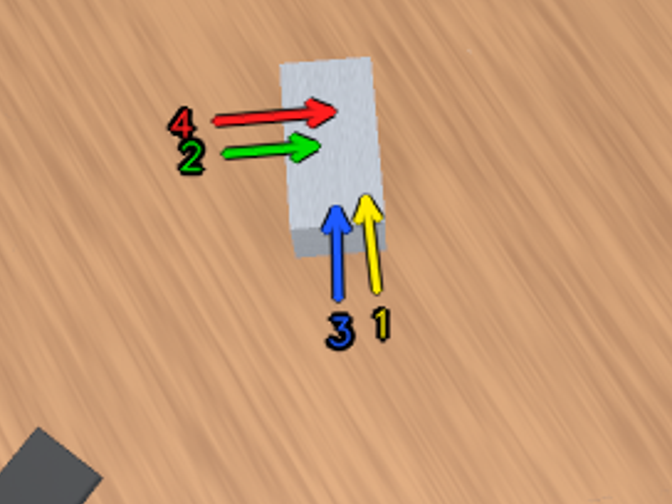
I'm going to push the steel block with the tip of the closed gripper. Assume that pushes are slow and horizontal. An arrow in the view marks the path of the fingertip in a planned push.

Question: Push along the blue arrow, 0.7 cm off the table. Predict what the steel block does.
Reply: It slides along with almost no turn.
